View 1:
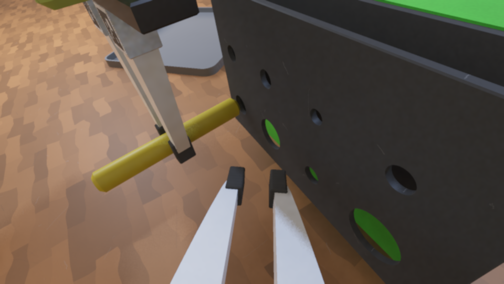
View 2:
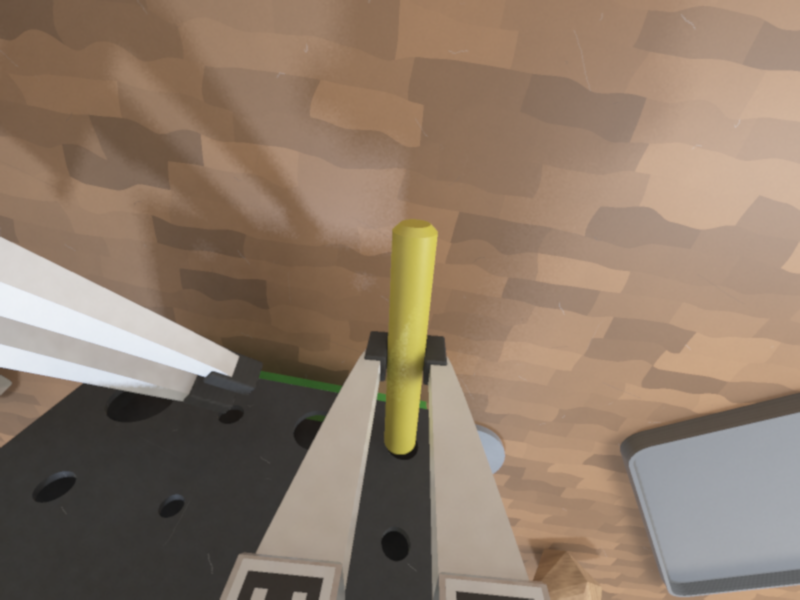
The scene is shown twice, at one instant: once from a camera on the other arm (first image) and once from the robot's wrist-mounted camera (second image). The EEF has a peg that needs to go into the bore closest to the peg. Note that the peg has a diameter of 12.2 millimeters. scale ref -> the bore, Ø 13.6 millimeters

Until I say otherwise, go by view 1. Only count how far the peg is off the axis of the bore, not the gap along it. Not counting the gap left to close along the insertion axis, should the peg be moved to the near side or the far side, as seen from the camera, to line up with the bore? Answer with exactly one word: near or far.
far
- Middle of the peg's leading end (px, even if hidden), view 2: [399, 443]
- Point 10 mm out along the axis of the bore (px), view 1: [227, 110]
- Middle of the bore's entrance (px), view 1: [240, 105]
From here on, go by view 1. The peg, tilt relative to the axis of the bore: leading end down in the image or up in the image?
Up
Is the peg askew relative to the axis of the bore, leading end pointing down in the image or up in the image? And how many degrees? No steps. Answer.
5 degrees up
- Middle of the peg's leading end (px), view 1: [236, 105]
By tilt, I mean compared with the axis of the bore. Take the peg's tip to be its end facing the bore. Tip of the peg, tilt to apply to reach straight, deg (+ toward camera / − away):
6°
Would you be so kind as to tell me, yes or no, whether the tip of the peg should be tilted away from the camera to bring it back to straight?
No
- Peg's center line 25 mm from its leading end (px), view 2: [402, 398]
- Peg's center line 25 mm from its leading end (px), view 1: [203, 124]
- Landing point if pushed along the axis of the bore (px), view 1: [241, 103]
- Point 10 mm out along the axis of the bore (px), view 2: [407, 429]
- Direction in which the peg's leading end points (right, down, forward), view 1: [0.78, -0.51, 0.37]
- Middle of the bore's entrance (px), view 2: [402, 444]
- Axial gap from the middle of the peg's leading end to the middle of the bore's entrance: 0.0039 m
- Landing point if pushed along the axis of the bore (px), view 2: [397, 449]
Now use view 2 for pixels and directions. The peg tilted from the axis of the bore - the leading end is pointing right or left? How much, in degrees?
8 degrees right
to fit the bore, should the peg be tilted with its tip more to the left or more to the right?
left
